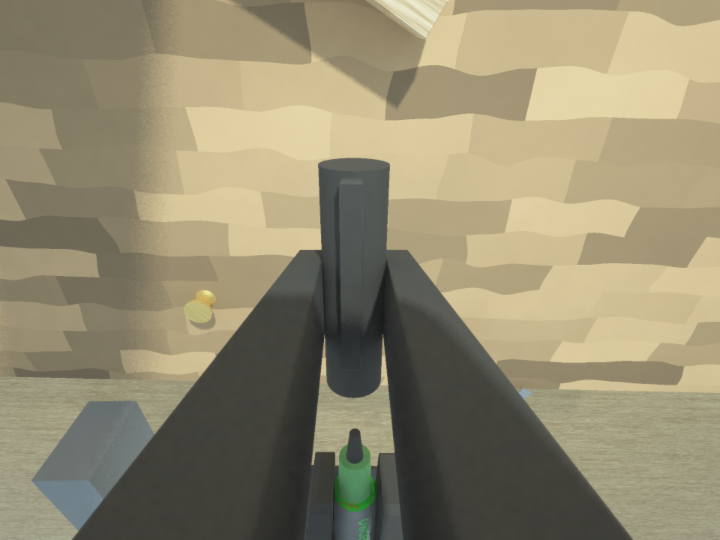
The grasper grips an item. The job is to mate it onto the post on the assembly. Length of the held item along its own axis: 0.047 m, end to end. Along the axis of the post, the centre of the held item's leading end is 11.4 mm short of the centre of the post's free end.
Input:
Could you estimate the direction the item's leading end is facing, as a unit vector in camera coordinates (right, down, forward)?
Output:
[-0.01, 0.90, 0.44]

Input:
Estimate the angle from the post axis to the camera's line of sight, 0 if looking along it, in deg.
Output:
41 deg

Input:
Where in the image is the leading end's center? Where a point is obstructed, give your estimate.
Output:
[353, 378]

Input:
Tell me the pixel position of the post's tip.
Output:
[354, 432]

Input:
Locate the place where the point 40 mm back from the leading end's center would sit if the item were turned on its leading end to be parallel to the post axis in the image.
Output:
[354, 204]

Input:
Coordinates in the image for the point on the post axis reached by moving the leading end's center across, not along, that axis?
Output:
[354, 394]

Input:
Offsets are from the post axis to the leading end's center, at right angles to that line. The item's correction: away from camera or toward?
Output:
Toward the camera.

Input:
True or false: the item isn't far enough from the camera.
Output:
False

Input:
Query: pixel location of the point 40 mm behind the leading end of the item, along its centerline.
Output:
[354, 204]

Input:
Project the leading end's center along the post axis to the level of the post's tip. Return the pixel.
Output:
[353, 416]

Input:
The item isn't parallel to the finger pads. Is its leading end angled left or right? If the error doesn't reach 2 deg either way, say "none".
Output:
none

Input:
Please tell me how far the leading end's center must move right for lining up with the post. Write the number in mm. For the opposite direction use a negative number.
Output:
0.3

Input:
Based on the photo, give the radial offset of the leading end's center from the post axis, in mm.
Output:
4.8 mm
